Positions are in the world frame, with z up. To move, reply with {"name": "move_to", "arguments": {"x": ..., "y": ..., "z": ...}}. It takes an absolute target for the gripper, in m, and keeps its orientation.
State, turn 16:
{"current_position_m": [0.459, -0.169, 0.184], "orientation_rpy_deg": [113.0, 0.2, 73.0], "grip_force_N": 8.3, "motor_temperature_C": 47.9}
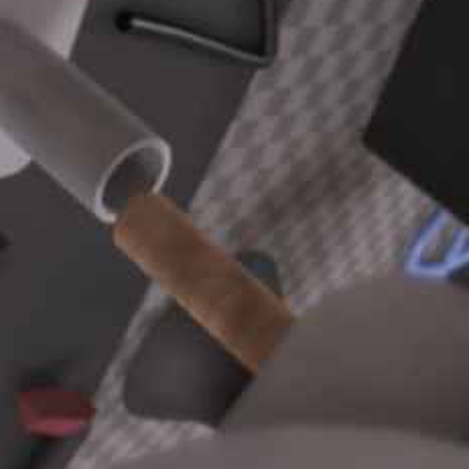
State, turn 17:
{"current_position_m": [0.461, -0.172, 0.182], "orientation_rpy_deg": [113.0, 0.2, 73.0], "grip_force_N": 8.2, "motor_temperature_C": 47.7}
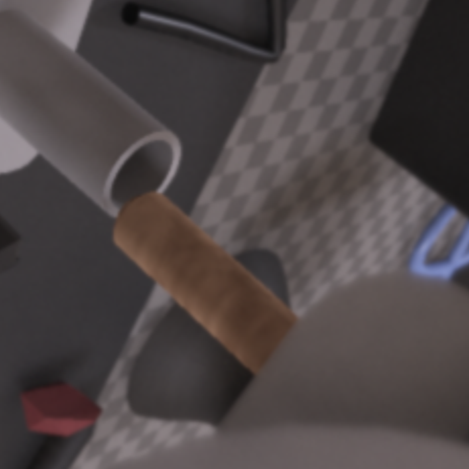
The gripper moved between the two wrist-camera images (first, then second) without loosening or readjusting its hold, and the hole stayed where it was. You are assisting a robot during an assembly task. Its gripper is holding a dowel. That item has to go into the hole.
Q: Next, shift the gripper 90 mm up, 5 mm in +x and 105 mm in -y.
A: {"name": "move_to", "arguments": {"x": 0.466, "y": -0.277, "z": 0.272}}

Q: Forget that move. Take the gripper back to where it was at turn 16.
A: {"name": "move_to", "arguments": {"x": 0.459, "y": -0.169, "z": 0.184}}
